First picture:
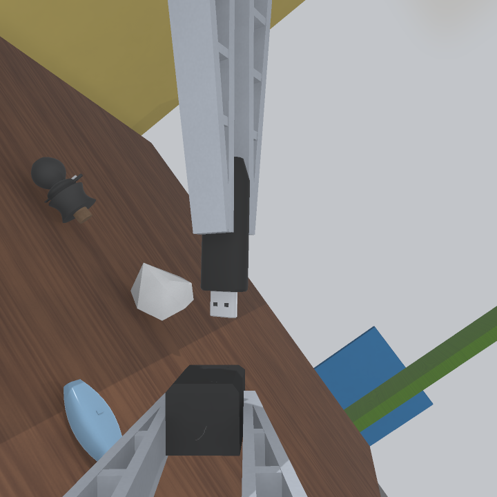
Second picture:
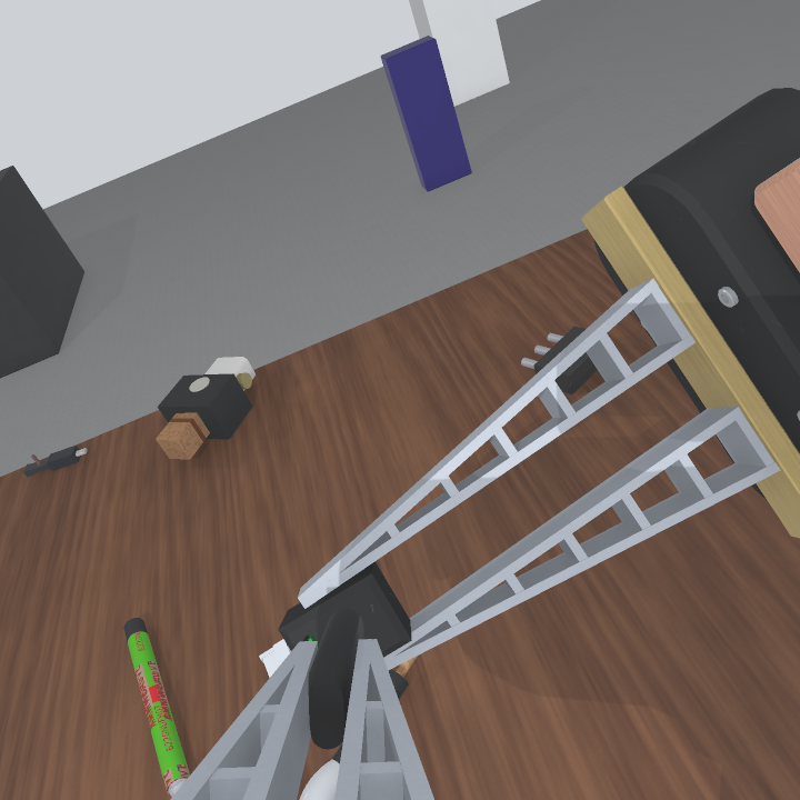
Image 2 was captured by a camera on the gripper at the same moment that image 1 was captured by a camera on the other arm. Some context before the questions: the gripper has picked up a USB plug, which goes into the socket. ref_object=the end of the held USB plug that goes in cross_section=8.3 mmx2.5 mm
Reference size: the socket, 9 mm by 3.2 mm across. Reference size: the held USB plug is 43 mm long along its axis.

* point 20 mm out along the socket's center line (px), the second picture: (305, 686)
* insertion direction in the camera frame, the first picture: [0.01, 1.00, -0.05]
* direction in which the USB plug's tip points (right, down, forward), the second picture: [0.01, 0.02, 1.00]
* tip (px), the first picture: (223, 316)
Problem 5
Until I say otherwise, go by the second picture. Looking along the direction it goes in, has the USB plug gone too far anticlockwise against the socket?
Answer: No
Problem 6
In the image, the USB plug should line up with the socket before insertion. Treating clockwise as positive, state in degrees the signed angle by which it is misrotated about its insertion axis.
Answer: +29°
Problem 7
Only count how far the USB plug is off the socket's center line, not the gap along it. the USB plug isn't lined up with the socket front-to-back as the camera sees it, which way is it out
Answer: forward, toward the camera
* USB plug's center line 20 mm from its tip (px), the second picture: (340, 664)
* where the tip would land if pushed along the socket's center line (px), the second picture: (353, 608)
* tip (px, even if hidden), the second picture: (349, 631)
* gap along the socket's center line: 16.3 mm
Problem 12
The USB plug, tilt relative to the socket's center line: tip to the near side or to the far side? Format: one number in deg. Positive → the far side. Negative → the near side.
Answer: 1
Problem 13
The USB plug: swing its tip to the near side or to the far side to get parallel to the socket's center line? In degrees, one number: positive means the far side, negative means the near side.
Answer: -1
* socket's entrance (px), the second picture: (316, 652)
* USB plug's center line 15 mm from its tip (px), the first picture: (224, 261)
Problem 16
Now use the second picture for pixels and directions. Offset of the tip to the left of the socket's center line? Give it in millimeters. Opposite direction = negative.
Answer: -6.0
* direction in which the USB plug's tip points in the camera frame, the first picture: [-0.02, 1.00, -0.05]
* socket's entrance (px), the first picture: (214, 367)
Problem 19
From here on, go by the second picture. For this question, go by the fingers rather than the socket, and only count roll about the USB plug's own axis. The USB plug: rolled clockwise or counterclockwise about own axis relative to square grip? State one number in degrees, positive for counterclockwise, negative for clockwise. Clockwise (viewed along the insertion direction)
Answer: 0
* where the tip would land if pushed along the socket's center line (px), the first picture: (224, 377)
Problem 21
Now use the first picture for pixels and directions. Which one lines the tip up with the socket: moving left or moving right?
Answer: left
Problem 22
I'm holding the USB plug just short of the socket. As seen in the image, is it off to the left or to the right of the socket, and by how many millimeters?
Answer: To the right, 2.8 mm
